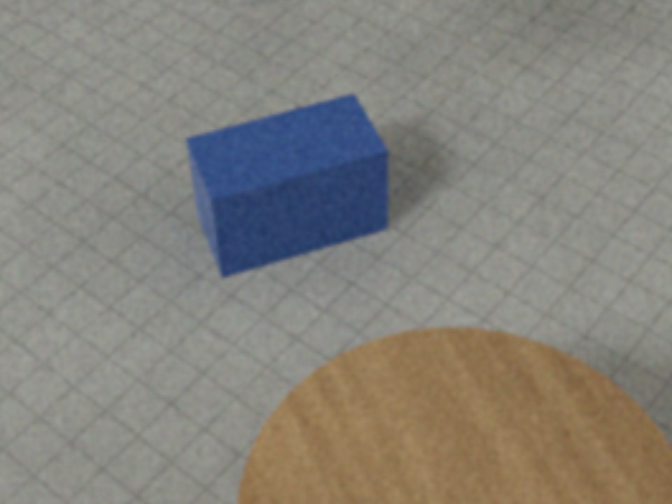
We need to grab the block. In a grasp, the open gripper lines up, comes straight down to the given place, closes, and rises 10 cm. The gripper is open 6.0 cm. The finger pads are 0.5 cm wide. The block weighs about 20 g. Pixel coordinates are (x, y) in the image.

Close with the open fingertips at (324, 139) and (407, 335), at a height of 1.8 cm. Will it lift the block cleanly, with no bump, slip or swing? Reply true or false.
false
